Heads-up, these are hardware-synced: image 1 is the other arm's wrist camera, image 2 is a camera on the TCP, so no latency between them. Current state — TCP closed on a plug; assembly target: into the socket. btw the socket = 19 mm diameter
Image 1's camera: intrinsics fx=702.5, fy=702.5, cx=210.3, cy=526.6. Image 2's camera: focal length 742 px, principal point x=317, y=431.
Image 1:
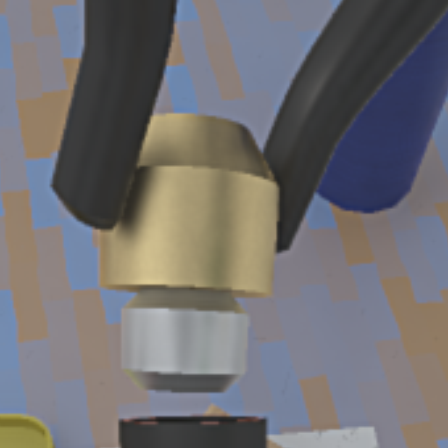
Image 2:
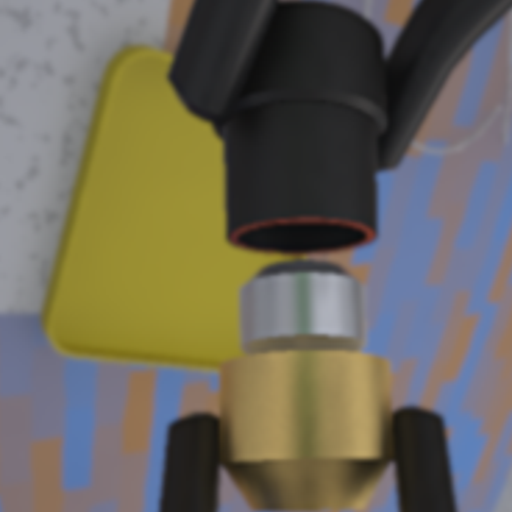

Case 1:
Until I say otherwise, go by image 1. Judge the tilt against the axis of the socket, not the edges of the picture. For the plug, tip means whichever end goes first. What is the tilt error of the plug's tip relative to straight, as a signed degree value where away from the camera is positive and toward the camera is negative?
+4°
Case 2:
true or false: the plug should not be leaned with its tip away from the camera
true
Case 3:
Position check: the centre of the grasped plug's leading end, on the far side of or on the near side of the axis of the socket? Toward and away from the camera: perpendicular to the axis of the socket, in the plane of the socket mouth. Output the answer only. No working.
Far side
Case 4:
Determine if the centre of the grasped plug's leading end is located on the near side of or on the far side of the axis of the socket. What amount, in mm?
2.1 mm to the far side
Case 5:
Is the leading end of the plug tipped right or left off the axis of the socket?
Left
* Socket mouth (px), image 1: x=193, y=419
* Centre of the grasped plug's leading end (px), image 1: x=182, y=389
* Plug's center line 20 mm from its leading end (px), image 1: x=187, y=247
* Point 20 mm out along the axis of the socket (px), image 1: x=190, y=278
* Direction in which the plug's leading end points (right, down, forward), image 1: [-0.05, 0.96, 0.26]
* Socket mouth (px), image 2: x=302, y=238
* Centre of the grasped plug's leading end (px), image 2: x=301, y=272
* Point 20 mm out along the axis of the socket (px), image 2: x=306, y=376
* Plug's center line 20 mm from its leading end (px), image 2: x=305, y=406
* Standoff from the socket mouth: 4.4 mm
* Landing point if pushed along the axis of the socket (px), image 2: x=301, y=242
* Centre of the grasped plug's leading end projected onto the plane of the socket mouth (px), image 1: x=183, y=418
